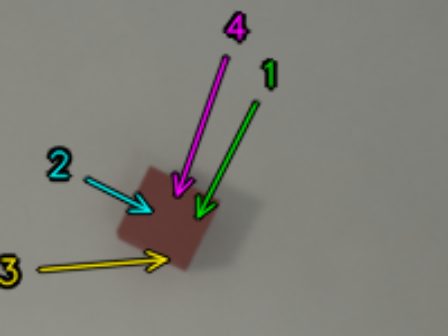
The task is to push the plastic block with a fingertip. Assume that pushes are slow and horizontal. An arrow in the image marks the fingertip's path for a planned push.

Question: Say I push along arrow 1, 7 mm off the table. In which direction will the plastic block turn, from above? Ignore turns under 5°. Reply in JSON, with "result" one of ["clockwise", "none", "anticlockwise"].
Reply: {"result": "clockwise"}
